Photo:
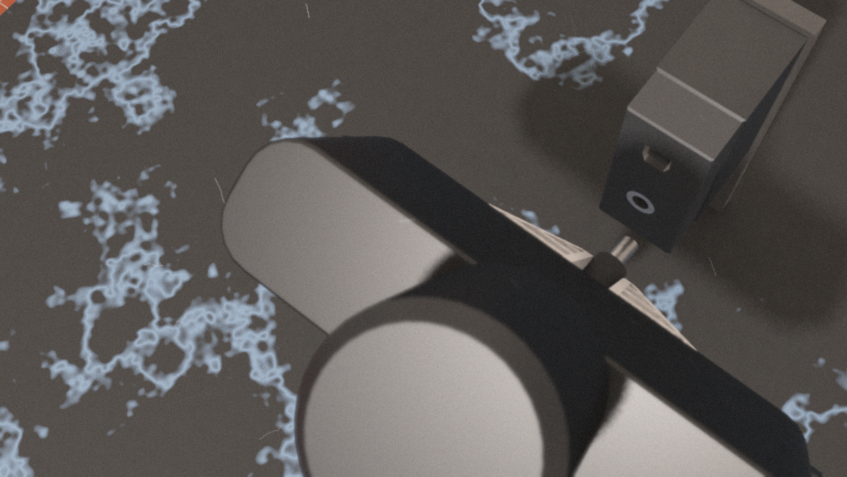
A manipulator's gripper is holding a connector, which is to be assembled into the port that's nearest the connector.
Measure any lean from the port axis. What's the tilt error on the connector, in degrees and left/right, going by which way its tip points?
3° right
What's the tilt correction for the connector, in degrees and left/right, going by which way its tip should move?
3° left
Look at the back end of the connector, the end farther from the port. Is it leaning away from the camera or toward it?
Toward it
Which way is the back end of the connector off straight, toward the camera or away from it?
Toward the camera, by 8°.
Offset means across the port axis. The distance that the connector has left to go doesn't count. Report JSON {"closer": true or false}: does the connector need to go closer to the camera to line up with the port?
{"closer": false}
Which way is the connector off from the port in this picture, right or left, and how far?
Right, 5.1 mm
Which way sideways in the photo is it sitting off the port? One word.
right
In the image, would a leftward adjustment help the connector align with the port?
Yes
